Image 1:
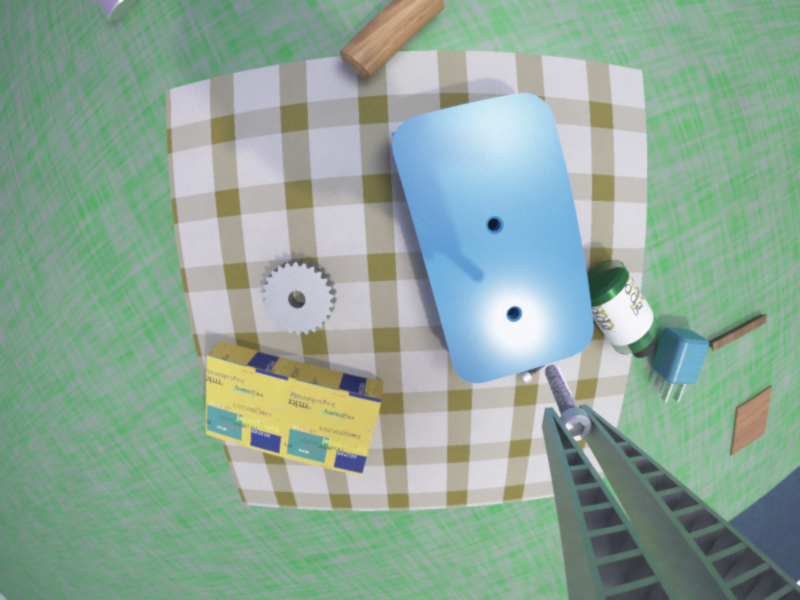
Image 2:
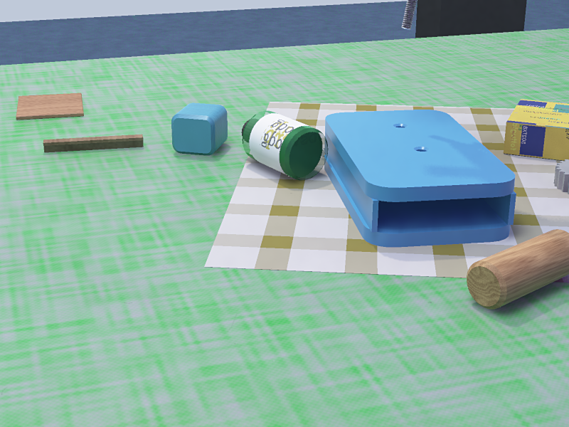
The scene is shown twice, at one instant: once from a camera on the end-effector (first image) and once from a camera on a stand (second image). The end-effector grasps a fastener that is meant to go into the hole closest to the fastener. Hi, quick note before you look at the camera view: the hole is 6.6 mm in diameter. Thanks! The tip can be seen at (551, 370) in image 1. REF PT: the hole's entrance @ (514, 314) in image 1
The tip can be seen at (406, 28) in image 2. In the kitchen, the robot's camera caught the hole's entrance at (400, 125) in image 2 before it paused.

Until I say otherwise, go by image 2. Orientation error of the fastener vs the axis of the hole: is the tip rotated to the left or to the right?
Left

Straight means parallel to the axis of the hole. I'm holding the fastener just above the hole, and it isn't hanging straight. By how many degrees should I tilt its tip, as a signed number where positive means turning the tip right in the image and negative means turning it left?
8.8°

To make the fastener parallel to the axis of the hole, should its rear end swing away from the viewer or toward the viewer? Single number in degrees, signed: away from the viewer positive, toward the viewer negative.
1.7

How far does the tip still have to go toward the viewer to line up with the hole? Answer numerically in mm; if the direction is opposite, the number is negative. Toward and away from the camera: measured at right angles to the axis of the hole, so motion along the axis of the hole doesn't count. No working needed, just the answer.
3

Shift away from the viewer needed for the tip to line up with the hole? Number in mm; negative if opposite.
-3

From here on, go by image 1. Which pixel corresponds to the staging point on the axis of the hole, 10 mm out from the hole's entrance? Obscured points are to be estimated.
(519, 320)

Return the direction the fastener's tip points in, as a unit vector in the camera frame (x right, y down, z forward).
[0.15, -0.27, 0.95]

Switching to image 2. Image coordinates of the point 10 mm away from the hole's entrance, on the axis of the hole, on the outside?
(401, 110)

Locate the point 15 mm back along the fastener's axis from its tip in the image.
(411, 3)

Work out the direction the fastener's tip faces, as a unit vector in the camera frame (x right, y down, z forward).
[-0.15, 0.90, 0.41]

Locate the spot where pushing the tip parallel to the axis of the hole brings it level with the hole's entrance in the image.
(401, 124)

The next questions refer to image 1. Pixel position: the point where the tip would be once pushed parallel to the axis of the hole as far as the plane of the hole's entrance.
(513, 319)
